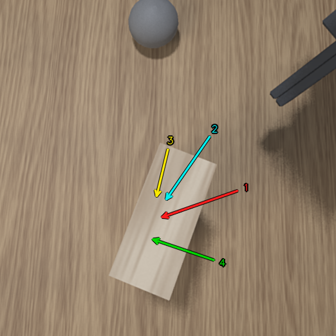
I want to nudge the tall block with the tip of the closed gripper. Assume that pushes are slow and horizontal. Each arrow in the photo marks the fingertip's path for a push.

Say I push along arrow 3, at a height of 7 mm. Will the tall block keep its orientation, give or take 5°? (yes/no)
yes
